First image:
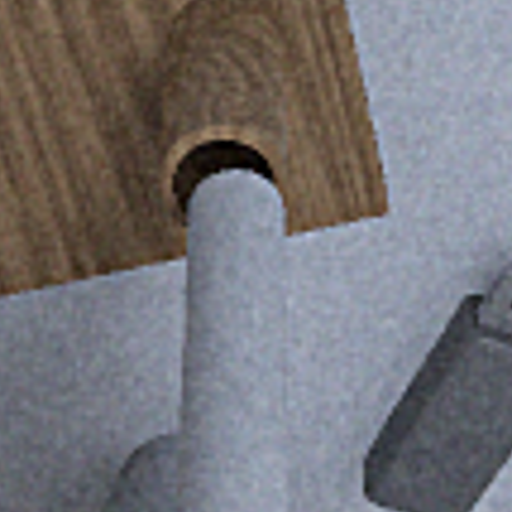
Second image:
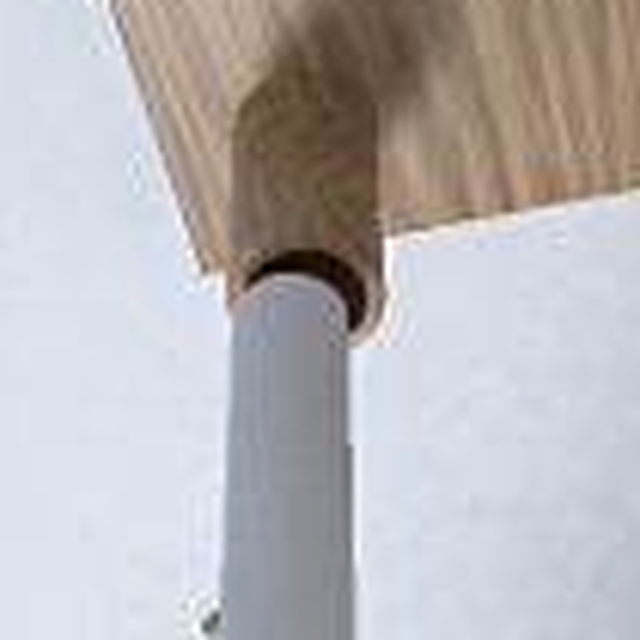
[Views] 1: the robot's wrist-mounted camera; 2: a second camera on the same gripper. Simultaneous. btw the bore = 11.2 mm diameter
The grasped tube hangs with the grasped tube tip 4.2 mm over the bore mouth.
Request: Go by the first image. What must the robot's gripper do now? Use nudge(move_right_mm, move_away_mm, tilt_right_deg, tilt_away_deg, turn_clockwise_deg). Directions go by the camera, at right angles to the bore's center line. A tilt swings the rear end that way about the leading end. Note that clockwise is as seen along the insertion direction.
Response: nudge(-1.4, -0.5, 0, 0, 0)
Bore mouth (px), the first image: x=223, y=185
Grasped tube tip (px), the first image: x=236, y=211
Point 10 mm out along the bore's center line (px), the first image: x=222, y=239
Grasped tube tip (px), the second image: x=289, y=322
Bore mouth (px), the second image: x=305, y=301
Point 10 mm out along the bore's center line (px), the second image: x=305, y=367
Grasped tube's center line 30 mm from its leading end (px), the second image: x=288, y=548
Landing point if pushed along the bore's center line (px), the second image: x=289, y=295
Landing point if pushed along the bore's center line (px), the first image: x=236, y=189

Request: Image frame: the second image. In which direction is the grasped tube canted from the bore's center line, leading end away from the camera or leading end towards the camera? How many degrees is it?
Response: 0.0°
